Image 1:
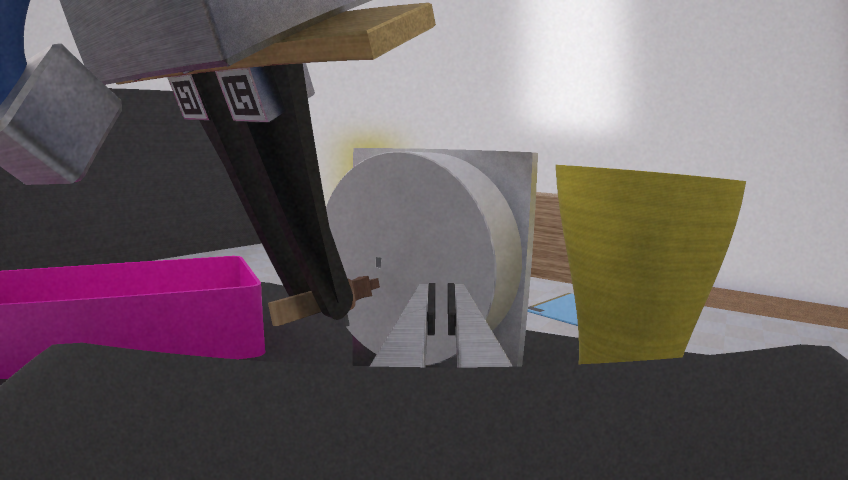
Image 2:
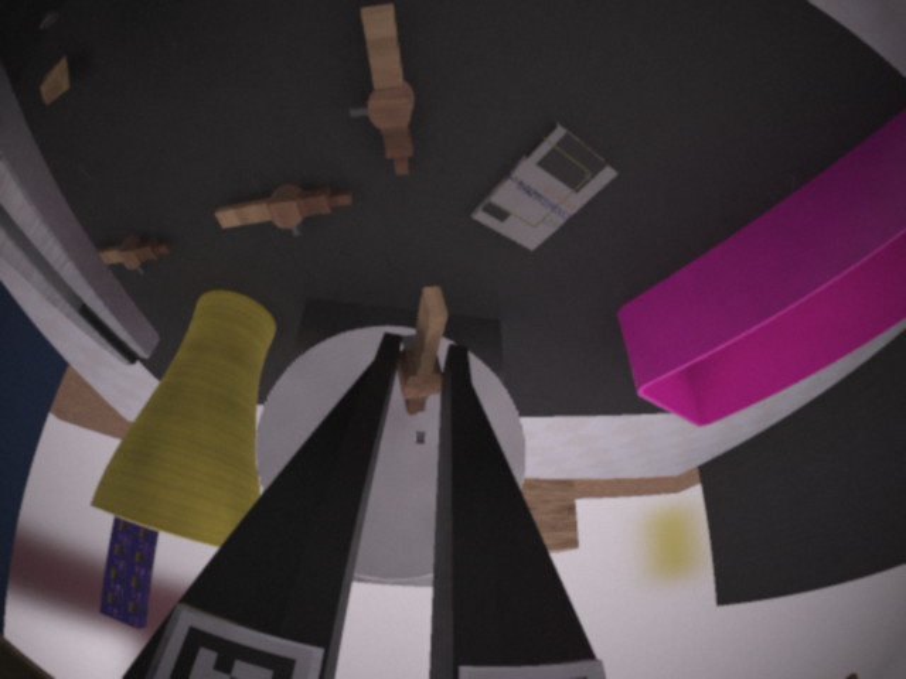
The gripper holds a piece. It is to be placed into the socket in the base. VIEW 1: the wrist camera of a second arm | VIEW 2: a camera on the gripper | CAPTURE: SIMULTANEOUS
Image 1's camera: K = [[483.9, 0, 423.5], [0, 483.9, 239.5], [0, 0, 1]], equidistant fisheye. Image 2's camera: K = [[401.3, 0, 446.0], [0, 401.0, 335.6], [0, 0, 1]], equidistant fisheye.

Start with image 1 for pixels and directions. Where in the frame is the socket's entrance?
(378, 262)

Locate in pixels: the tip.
(377, 282)

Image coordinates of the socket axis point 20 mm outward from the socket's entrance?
(349, 270)

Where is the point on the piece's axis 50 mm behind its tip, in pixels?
(294, 307)

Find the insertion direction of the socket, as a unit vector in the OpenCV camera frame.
[0.55, -0.12, 0.82]

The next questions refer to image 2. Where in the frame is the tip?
(411, 410)

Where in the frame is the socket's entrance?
(420, 437)

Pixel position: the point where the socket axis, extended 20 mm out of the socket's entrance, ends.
(427, 415)

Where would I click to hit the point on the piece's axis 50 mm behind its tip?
(429, 328)

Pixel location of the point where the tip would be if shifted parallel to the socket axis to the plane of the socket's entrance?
(410, 416)

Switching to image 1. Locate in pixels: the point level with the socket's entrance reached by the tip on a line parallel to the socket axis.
(385, 280)

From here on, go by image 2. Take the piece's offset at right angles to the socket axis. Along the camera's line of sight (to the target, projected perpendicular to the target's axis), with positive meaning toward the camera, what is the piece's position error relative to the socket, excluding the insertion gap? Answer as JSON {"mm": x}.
{"mm": -6.9}

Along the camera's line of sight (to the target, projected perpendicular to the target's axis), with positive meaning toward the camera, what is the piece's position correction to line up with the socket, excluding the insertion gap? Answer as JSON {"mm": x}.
{"mm": 6.9}

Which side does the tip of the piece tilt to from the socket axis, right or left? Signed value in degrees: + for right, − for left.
0

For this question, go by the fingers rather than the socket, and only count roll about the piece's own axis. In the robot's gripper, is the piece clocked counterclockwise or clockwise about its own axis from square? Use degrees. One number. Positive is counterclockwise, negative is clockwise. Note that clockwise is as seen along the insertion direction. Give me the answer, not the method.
19

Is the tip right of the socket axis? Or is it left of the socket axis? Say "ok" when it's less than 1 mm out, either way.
Left
